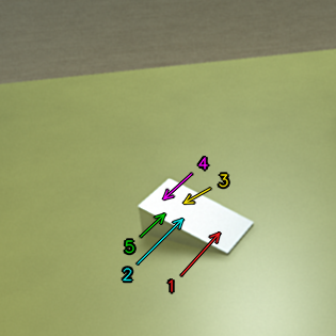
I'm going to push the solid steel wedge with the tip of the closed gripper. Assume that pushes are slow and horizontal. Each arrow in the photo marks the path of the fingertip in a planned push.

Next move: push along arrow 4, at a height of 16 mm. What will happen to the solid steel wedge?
It slides, and turns counterclockwise by about 25° (seen from above).
